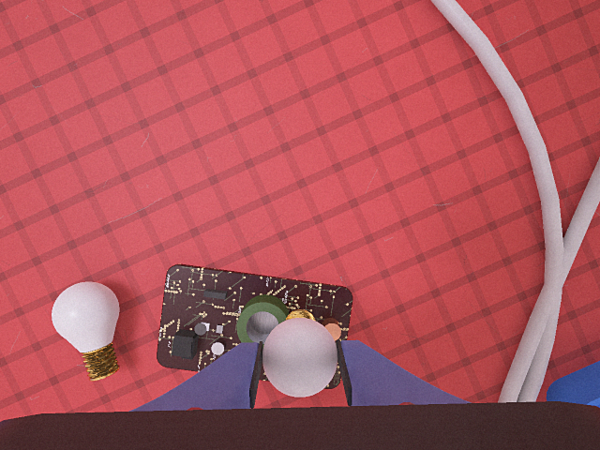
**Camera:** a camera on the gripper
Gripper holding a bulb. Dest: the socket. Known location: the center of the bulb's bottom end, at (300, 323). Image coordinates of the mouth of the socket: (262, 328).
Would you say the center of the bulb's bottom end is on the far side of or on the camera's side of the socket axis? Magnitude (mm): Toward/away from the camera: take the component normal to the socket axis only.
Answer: Camera's side, 4.8 mm
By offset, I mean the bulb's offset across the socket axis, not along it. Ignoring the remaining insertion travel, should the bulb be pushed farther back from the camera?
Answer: Yes.
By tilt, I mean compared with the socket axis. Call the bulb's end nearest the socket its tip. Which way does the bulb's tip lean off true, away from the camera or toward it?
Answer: Toward
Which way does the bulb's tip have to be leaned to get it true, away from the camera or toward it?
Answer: Away
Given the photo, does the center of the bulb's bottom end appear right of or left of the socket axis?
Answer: Right
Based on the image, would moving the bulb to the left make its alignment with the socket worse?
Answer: No
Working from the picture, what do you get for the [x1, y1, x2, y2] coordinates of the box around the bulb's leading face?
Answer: [285, 309, 315, 337]
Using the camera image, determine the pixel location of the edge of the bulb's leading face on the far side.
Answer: (298, 337)
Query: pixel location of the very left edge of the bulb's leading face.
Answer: (285, 321)
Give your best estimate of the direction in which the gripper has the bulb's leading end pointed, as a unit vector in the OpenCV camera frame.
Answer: [0.00, -0.15, 0.99]
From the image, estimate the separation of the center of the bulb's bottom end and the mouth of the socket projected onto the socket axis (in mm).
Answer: 3.6 mm
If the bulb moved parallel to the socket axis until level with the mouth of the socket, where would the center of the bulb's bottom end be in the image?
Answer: (300, 320)
